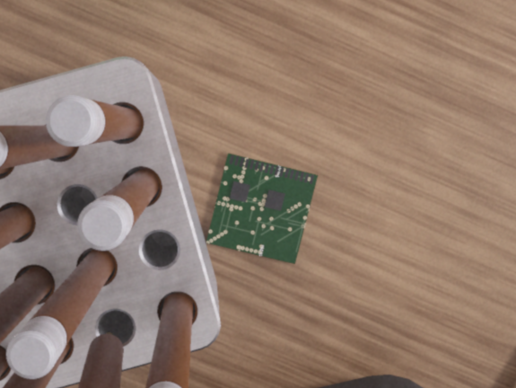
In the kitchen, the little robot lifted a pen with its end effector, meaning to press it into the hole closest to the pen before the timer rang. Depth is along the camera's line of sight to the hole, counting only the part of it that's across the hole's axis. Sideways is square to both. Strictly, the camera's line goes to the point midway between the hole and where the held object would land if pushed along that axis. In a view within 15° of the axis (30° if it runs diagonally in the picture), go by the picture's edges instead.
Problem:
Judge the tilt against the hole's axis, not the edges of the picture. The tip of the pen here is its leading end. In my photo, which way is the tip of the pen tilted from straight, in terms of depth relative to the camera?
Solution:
Away from the camera

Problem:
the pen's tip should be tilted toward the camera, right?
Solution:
yes

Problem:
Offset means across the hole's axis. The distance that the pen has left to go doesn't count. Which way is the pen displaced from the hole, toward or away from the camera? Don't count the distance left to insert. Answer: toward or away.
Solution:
toward

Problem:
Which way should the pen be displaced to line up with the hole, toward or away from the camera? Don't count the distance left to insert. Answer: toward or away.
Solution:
away

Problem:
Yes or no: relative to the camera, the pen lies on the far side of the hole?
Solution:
No

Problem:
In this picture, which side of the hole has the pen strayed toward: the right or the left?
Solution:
It has strayed toward the left.

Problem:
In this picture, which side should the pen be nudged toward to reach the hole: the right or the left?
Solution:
It should be nudged toward the right.

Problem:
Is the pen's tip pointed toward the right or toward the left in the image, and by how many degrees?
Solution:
Toward the left, 3°
